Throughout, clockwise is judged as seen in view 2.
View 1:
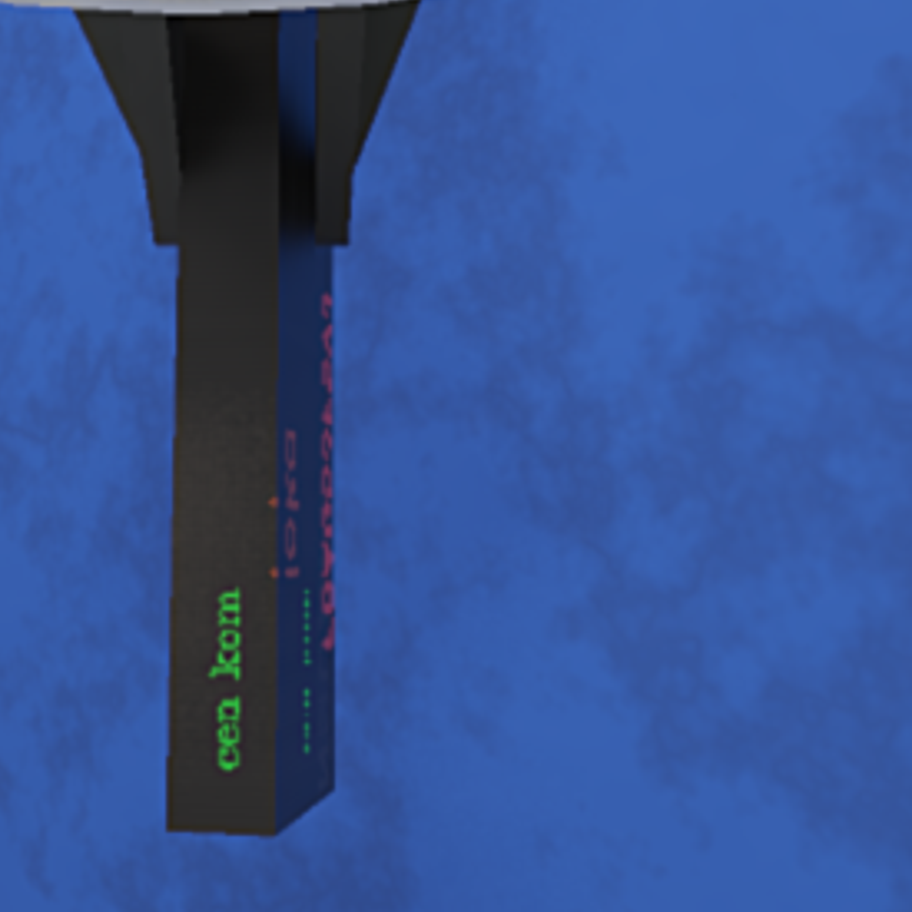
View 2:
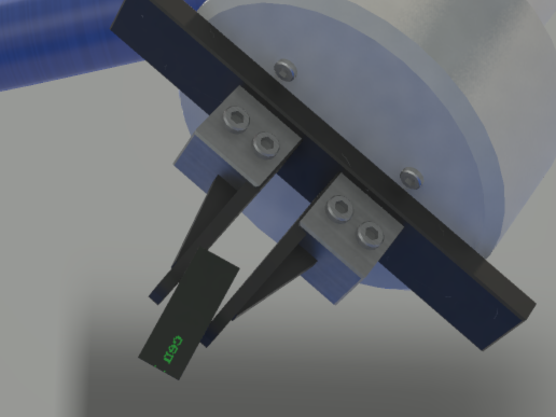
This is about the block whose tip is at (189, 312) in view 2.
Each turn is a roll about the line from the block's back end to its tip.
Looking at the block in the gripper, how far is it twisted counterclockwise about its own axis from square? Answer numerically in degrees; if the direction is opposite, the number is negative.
12
